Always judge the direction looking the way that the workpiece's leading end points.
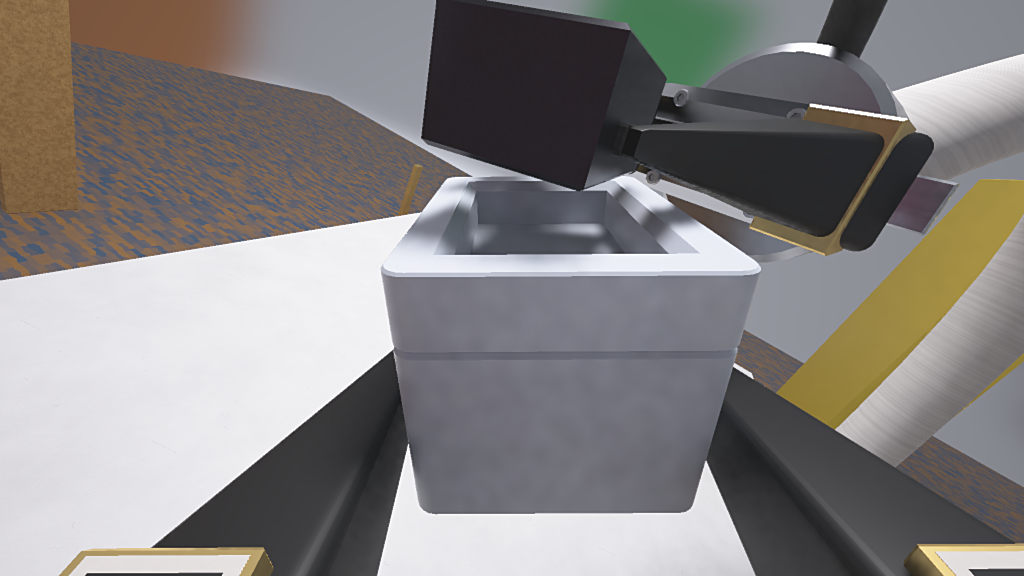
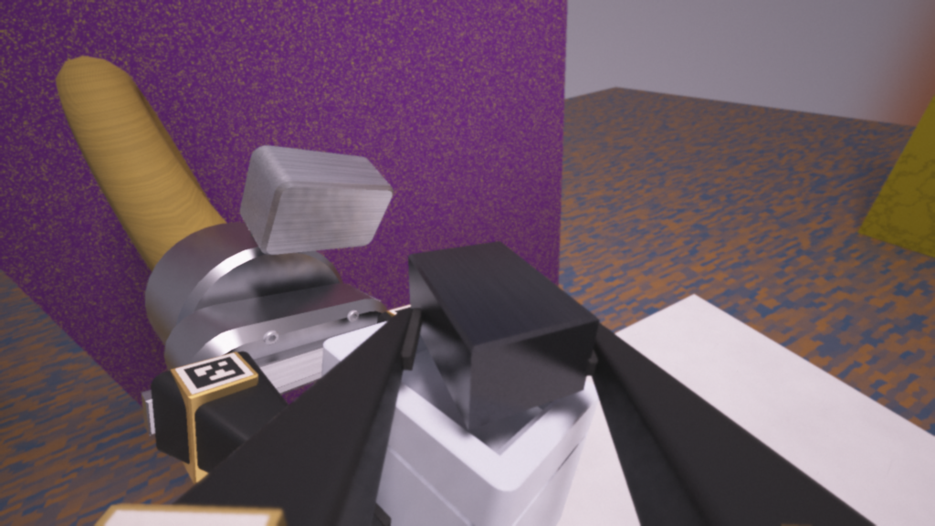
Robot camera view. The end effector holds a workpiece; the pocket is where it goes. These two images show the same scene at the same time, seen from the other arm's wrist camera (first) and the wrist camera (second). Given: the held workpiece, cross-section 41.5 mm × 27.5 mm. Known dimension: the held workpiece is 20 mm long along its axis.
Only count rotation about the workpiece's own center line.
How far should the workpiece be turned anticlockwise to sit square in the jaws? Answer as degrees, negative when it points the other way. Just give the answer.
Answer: -24
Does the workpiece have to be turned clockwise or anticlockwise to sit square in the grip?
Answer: Clockwise
